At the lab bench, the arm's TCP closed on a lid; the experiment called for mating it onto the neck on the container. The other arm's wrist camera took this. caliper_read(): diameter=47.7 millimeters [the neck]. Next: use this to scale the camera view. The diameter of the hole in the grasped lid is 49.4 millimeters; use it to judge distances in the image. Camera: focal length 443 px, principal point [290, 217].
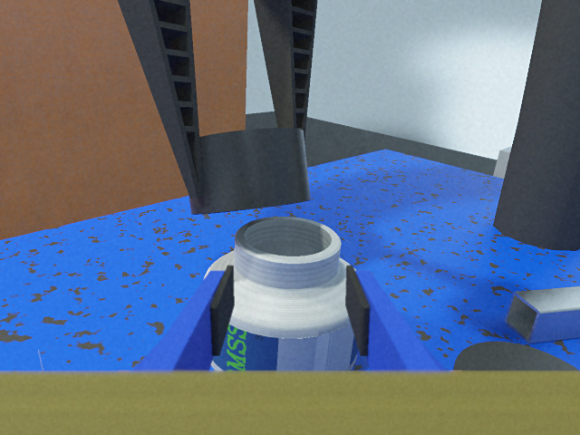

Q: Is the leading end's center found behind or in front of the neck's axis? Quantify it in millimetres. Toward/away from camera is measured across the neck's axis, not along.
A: 3.4 mm behind
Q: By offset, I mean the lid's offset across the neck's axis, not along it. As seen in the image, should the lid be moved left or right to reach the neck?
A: Right
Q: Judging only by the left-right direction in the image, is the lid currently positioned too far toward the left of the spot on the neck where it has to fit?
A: Yes
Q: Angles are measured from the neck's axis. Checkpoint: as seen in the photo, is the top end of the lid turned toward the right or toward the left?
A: left
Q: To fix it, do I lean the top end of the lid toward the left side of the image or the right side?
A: Right side
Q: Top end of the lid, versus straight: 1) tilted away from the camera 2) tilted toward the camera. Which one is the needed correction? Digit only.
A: 2
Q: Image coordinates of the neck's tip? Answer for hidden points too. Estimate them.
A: [288, 236]
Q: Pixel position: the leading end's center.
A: [251, 206]
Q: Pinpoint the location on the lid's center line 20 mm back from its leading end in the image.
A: [246, 161]
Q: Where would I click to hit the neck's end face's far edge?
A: [287, 216]
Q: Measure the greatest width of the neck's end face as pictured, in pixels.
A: 102
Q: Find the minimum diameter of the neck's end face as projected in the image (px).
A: 43
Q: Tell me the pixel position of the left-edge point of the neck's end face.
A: [237, 233]
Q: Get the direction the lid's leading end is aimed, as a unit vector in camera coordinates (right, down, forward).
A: [0.12, 0.99, 0.07]
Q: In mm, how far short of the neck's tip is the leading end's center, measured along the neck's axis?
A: 11.8 mm
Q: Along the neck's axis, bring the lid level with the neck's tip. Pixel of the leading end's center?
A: [251, 231]
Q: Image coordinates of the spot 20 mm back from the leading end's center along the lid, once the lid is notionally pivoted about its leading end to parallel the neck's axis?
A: [253, 163]
